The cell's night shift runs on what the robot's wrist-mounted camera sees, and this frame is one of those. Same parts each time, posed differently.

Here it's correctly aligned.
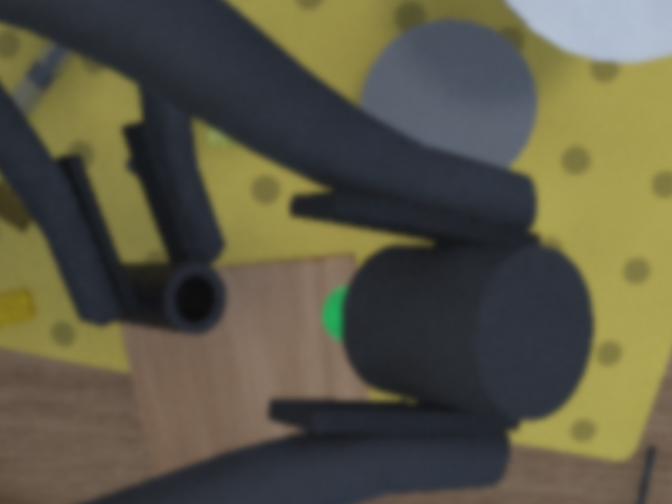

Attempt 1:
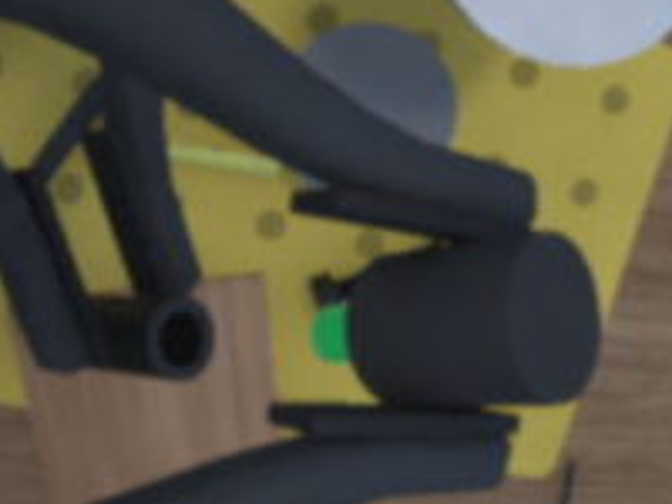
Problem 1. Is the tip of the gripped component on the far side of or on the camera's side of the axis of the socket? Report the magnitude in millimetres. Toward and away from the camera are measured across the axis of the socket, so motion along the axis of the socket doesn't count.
6.2 mm to the far side
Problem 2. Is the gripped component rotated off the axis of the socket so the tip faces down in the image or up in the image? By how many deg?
6.1° down
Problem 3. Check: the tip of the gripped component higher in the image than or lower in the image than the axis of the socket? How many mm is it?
2.0 mm higher
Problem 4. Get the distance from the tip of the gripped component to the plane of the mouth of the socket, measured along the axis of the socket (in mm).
24.6

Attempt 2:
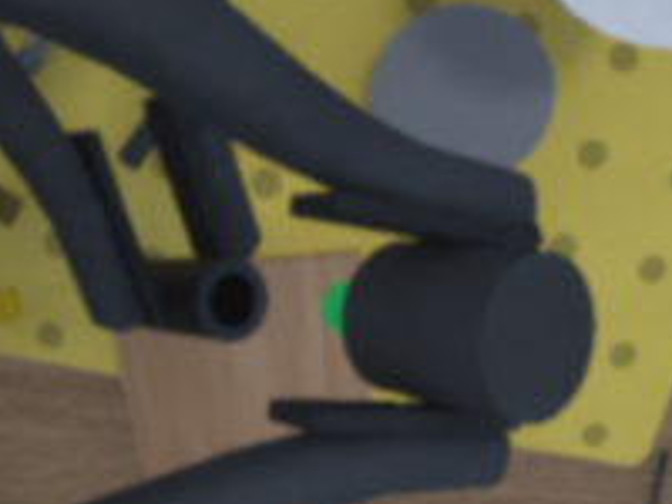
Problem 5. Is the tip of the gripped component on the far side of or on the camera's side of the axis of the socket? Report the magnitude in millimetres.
5.0 mm to the far side
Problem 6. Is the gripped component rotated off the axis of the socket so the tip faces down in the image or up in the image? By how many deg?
2.1° up
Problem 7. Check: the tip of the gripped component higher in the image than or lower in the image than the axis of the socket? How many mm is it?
0.5 mm higher
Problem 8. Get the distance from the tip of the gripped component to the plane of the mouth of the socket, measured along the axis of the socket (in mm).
19.8

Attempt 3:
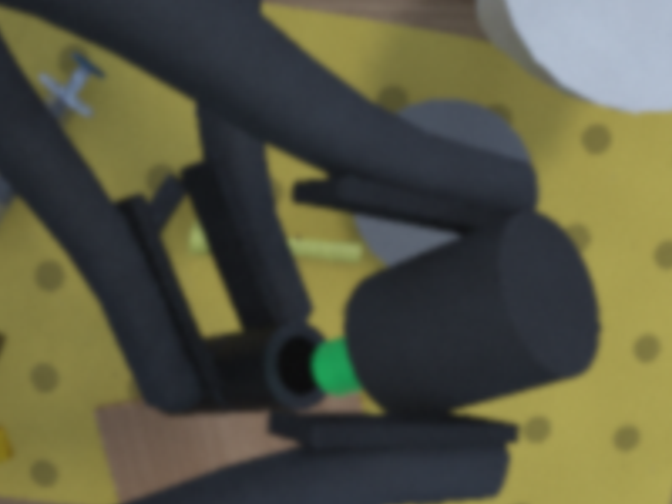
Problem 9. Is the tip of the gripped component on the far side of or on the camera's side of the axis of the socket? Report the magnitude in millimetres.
1.2 mm to the camera's side
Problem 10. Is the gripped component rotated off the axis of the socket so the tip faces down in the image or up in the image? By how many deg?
9.9° down
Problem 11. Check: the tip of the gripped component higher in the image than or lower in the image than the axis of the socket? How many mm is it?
0.9 mm lower
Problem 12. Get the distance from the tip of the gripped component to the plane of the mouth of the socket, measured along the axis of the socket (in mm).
8.6

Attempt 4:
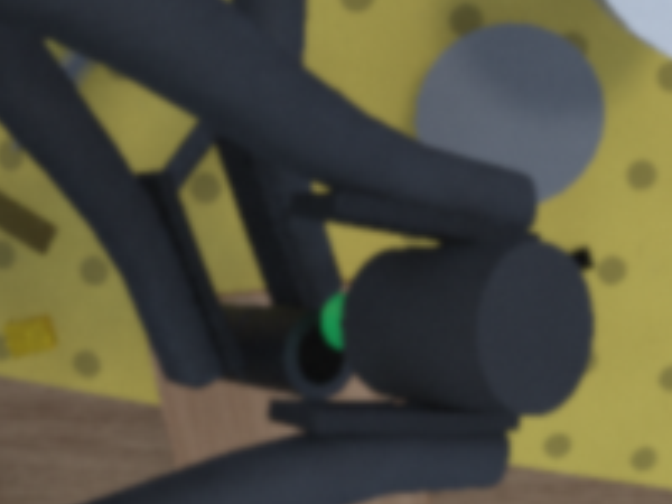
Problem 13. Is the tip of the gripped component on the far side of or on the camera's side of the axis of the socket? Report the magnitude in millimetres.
0.8 mm to the far side
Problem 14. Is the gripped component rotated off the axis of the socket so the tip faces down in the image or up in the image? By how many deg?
1.5° down
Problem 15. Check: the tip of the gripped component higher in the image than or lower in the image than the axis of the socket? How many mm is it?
4.8 mm higher
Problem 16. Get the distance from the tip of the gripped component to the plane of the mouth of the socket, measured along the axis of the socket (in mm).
2.8

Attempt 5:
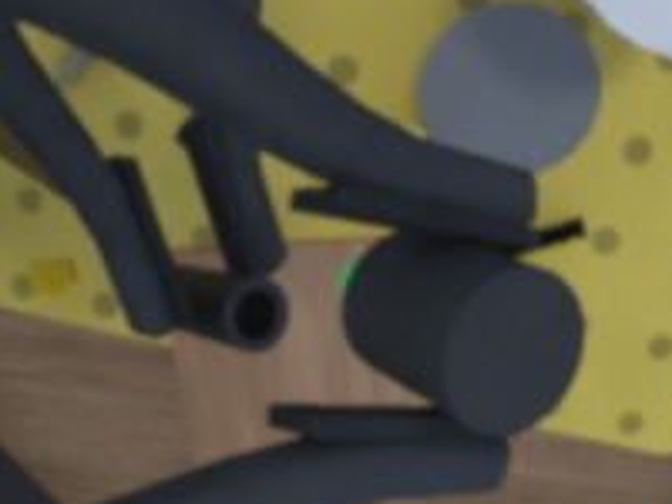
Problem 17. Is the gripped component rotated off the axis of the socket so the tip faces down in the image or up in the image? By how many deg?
8.5° up
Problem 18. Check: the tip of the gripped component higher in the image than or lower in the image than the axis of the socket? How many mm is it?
7.9 mm higher
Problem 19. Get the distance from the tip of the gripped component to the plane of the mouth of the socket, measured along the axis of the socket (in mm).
28.7

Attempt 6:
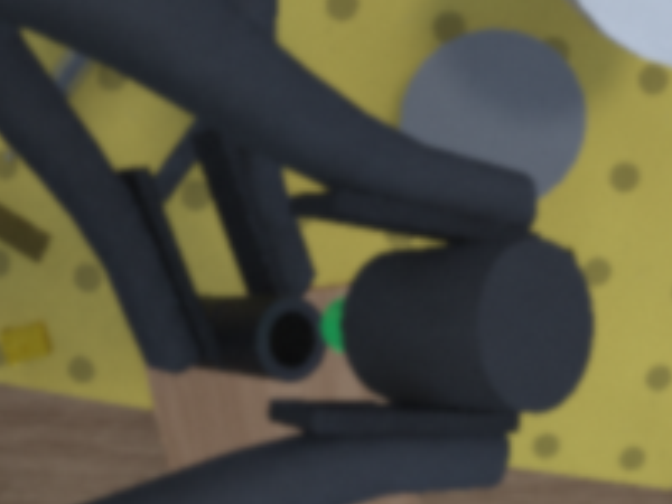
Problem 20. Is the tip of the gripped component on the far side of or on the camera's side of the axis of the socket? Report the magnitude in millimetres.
0.5 mm to the far side
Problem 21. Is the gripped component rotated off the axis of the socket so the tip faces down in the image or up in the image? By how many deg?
2.1° down
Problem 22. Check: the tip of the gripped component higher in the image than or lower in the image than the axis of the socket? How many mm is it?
2.5 mm higher
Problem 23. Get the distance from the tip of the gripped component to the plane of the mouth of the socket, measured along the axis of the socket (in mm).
11.0

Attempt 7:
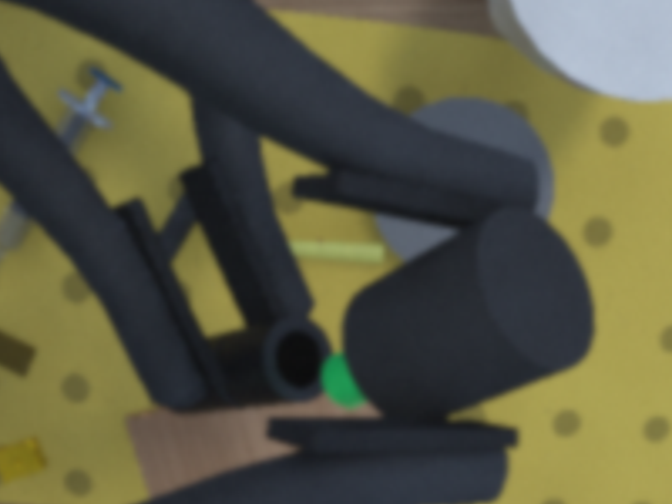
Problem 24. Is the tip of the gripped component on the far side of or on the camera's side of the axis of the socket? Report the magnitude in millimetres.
0.6 mm to the camera's side
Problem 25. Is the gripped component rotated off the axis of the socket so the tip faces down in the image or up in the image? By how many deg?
12.4° down
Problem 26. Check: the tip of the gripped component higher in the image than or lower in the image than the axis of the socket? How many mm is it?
3.9 mm lower
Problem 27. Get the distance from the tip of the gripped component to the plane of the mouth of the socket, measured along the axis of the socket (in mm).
10.1
